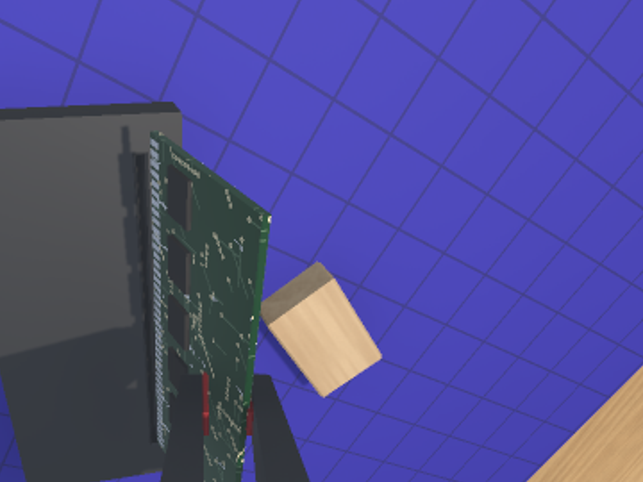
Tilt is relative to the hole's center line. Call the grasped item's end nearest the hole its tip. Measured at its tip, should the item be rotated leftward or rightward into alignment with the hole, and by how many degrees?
Rightward, 13°

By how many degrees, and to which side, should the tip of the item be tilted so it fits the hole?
13° to the right

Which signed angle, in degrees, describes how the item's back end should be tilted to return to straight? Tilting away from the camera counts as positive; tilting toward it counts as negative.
-7°

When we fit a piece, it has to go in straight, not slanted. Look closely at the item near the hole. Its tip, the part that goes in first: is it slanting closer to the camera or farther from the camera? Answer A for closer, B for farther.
A

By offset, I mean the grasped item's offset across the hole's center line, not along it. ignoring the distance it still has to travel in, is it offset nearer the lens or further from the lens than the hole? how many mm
nearer the lens, 8.8 mm
